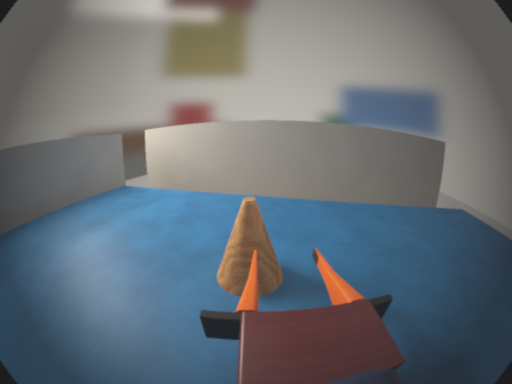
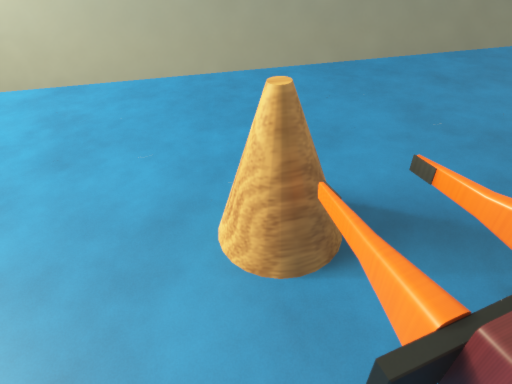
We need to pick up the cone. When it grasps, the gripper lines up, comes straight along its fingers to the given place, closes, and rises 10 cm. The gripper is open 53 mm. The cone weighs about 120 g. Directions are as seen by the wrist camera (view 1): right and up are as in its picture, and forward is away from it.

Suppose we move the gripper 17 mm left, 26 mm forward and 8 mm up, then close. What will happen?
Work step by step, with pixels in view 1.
Open fingertips: (241, 239) and (290, 238)
Their height above the table: 54 mm
Way in: a finger hits the cone at (240, 250).
Answer: A finger hits the cone on the way in.

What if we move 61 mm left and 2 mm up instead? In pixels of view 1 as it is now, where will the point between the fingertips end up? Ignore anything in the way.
(221, 250)

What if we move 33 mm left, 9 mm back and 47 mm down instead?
(251, 301)

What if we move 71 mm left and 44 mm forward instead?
(219, 241)
